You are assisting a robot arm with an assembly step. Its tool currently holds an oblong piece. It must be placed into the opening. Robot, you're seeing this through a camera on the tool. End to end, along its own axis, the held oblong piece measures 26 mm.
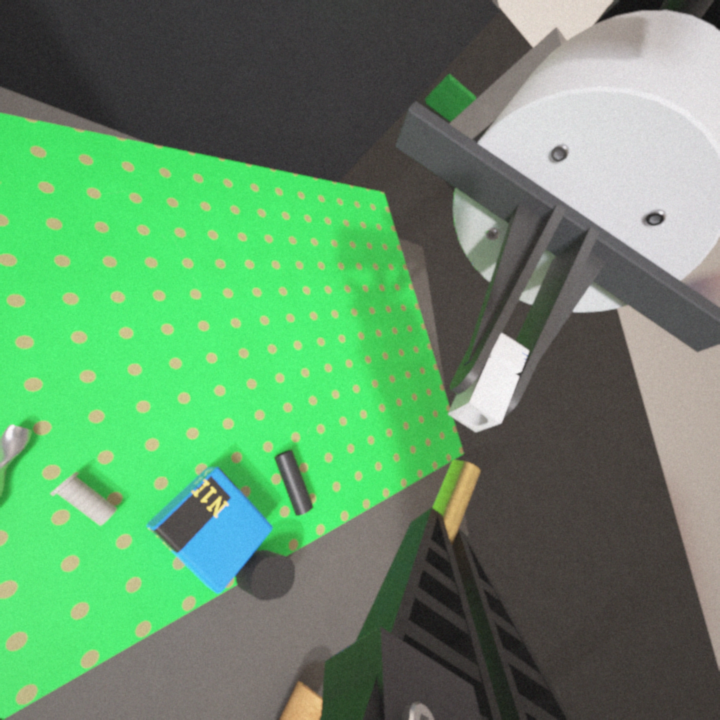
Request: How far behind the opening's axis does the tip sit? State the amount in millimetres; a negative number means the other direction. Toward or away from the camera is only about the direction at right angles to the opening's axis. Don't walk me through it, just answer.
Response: 2.2

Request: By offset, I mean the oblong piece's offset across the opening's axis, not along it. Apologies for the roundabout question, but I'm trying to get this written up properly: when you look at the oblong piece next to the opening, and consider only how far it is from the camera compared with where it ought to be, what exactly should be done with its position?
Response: Move it closer to the camera

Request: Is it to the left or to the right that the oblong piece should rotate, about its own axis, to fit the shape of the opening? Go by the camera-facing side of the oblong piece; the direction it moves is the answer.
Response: Left

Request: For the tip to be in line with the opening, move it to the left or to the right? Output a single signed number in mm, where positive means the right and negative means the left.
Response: -2.8
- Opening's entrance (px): (472, 418)
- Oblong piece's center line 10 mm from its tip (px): (449, 506)
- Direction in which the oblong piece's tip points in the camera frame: [0.48, -0.79, 0.39]
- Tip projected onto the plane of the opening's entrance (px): (482, 426)
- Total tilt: 3 deg
